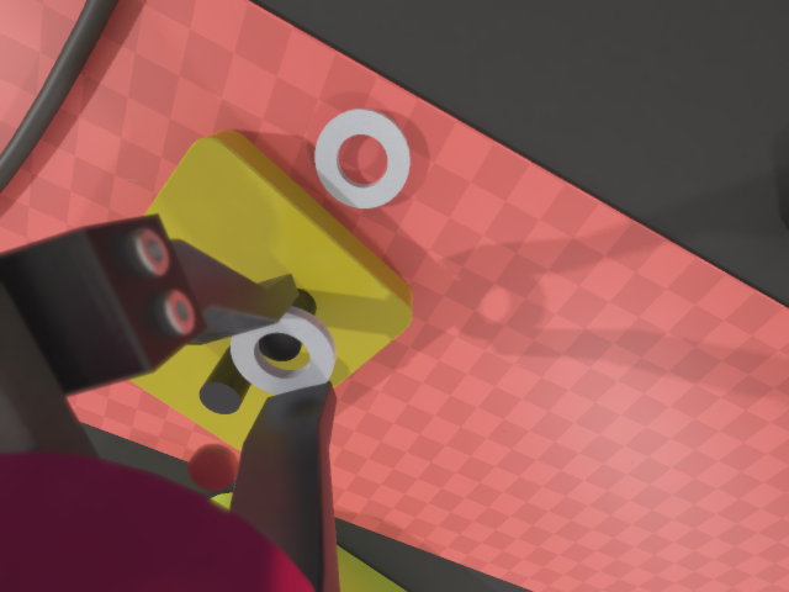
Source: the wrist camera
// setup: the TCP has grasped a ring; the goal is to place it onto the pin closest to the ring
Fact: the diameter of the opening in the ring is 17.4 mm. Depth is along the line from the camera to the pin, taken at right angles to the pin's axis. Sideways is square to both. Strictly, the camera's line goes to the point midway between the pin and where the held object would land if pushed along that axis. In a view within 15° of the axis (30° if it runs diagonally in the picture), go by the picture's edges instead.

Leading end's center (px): (286, 347)
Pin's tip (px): (277, 342)
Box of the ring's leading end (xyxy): [235, 304, 336, 387]
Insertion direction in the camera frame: [0.07, -0.51, 0.86]
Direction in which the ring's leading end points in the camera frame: [0.07, -0.51, 0.86]
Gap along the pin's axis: 4.8 mm
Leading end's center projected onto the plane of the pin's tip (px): (290, 339)
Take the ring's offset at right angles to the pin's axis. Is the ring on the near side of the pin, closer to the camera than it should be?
Yes
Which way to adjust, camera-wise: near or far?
Far.
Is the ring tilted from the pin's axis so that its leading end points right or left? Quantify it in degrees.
0°
